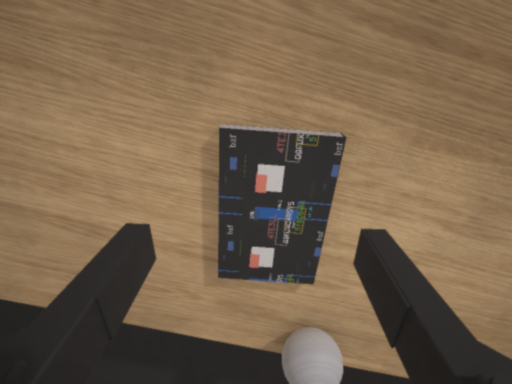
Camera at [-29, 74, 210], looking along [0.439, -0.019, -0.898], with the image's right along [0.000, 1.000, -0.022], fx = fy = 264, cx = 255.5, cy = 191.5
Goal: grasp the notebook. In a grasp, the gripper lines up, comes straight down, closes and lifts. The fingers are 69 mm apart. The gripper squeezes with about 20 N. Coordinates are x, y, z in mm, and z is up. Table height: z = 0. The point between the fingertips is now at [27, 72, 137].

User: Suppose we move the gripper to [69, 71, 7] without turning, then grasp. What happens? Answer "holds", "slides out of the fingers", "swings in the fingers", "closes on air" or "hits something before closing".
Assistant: hits something before closing

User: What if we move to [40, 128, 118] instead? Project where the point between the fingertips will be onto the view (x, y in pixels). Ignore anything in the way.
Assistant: [387, 243]

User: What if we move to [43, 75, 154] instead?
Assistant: [261, 321]
